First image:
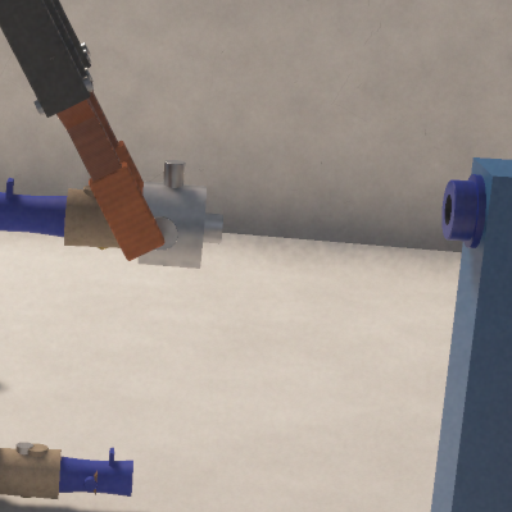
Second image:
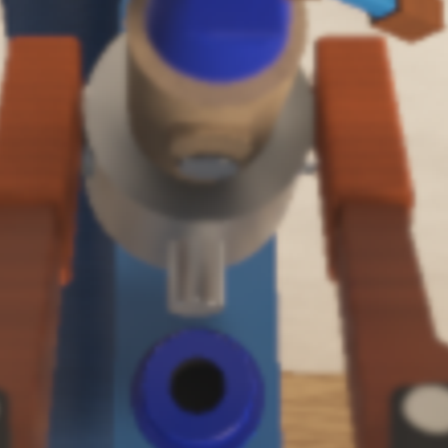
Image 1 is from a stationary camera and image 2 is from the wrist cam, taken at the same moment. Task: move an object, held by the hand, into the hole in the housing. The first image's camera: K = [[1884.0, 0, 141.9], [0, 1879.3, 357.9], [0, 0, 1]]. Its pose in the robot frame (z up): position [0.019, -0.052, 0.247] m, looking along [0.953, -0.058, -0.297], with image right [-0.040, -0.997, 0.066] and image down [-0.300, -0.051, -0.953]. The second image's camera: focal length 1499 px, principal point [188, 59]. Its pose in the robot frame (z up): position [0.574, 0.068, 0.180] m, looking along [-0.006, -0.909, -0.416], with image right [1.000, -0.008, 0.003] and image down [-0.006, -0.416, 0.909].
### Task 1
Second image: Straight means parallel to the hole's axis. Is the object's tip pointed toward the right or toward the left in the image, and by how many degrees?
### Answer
Toward the left, 4°
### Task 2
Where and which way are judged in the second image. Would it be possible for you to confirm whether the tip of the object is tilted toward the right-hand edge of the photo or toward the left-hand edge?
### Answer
It is tilted toward the left-hand edge.
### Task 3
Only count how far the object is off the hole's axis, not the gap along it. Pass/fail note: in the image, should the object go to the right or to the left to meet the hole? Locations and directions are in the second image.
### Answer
To the right
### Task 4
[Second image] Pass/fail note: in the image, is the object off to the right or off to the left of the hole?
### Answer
Off to the left
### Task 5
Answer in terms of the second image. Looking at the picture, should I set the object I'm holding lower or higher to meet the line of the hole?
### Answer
lower
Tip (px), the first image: [222, 229]
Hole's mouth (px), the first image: [448, 209]
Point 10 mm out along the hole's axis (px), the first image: [415, 208]
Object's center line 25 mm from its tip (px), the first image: [139, 222]
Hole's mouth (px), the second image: [197, 385]
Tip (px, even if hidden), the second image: [187, 187]
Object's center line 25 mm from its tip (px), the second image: [201, 110]
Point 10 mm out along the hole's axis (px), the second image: [197, 371]
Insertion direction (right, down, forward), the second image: [0.01, 0.42, 0.91]
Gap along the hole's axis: 6.83 cm
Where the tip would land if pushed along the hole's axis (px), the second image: [190, 327]
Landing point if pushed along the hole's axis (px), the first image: [445, 241]
